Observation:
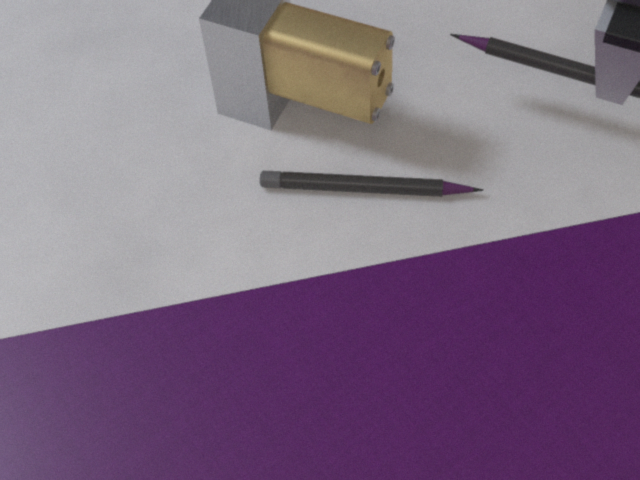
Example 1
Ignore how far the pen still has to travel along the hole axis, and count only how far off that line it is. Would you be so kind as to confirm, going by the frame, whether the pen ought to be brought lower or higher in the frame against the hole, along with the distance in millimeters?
Lower, 29.0 mm

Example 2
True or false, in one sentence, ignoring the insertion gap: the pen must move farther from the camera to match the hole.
False, it must not move farther from the camera.

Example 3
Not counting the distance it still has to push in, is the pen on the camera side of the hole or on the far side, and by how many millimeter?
On the far side, 34.0 mm.

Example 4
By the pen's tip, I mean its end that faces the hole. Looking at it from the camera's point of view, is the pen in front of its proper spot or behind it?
behind
